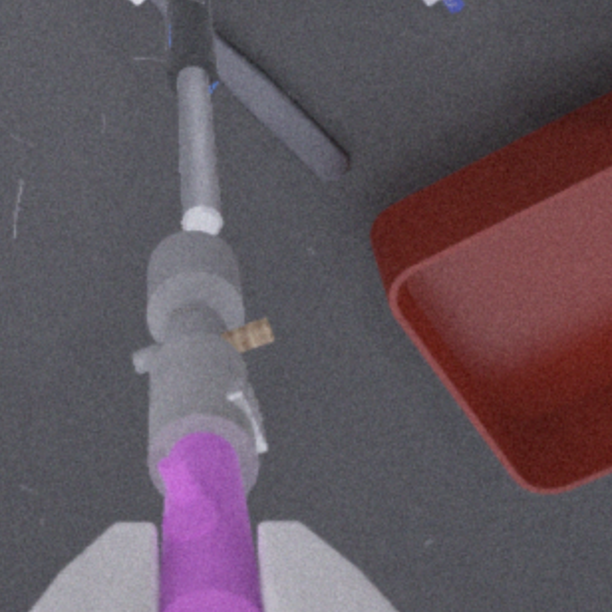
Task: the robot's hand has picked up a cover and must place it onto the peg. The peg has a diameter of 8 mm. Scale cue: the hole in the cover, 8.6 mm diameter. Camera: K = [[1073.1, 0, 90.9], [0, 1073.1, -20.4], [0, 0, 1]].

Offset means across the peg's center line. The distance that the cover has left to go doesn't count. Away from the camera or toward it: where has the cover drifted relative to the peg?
Toward it

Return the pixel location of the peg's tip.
(202, 225)

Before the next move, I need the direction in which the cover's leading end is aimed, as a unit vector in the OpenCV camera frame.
[0.07, -0.21, 0.98]

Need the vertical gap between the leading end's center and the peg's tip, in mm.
27.6 mm

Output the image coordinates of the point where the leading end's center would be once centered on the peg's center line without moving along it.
(208, 318)

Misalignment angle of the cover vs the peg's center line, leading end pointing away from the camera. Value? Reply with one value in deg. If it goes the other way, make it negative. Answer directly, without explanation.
10

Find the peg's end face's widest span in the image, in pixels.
31 px

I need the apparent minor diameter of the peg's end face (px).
26 px

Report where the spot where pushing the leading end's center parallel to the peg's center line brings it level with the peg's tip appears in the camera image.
(188, 182)

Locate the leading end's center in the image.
(193, 271)

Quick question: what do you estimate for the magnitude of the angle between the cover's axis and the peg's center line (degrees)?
10°
